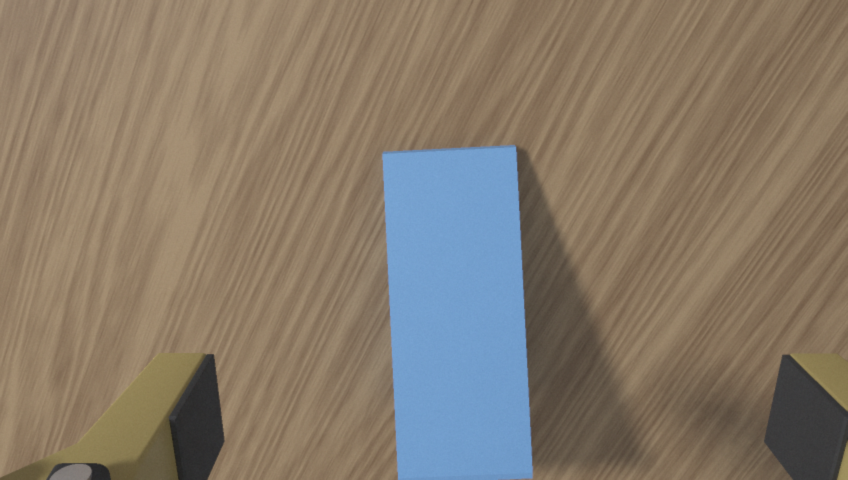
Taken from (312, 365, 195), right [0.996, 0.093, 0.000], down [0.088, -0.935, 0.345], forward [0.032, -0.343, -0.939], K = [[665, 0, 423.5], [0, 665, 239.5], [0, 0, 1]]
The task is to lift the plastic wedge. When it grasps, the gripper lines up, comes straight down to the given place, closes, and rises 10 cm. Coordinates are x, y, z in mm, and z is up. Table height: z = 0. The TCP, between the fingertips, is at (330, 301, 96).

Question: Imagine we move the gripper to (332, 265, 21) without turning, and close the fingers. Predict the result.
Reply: It's held firmly, and lifts cleanly.

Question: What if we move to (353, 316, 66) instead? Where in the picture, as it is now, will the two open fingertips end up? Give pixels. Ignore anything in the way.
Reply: (369, 264) and (828, 264)
